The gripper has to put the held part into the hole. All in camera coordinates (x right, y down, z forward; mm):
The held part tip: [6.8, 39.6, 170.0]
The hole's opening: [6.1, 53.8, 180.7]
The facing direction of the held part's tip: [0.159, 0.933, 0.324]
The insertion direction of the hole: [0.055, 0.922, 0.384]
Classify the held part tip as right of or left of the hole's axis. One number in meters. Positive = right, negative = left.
+0.0017
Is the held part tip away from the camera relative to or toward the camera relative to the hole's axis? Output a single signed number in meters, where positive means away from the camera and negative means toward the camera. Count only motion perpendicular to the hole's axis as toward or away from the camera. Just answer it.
-0.0044
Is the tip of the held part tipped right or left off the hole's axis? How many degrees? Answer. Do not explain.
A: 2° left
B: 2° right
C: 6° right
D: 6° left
C
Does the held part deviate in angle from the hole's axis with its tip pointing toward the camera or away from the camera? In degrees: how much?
toward, 3°
